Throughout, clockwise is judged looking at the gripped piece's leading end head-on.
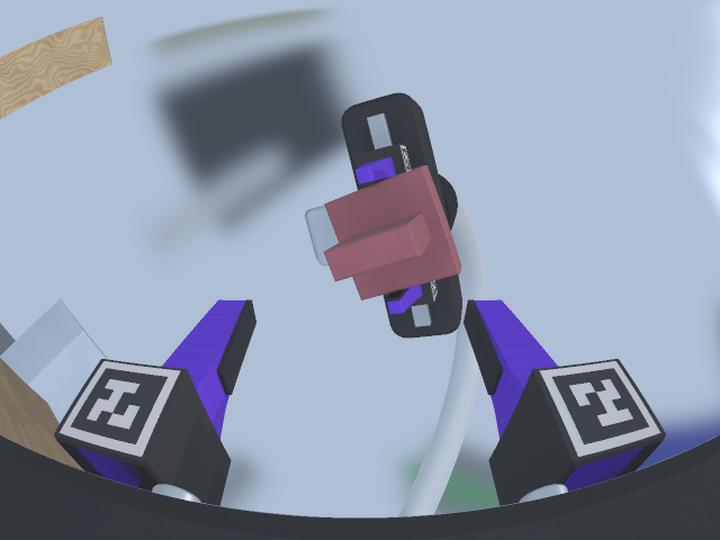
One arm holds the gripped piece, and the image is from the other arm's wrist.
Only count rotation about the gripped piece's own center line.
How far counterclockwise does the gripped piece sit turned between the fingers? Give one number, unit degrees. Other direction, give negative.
8
